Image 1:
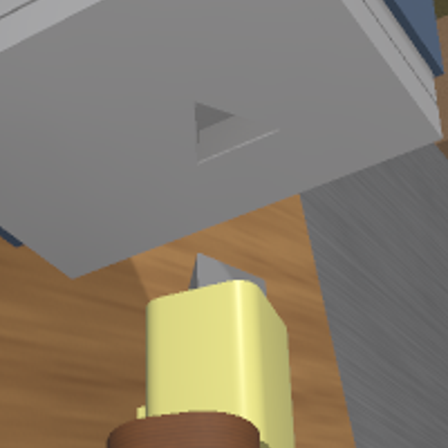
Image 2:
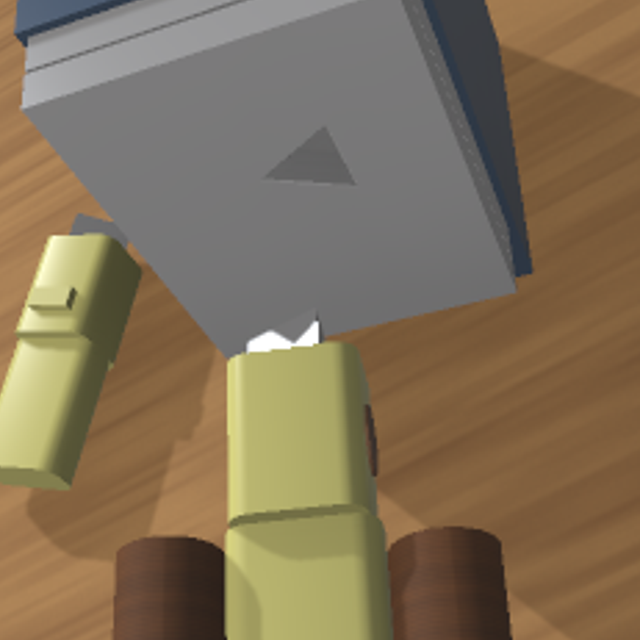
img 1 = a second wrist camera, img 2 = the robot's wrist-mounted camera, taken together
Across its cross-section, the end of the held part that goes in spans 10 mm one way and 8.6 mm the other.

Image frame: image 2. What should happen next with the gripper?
Twist the held part 10° counterclockwise, as seen from its rear end. Move the held part 2.8 mm right and 1.1 mm toward the camera. Then push it straight in.
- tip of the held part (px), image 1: [215, 276]
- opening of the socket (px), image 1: [224, 132]
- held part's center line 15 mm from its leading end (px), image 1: [219, 393]
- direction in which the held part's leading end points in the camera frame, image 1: [0.00, -0.88, 0.48]
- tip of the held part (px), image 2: [297, 333]
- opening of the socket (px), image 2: [314, 165]
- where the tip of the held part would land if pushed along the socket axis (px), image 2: [291, 172]
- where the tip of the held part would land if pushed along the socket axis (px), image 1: [210, 120]
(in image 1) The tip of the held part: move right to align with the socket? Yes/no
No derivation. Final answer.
yes
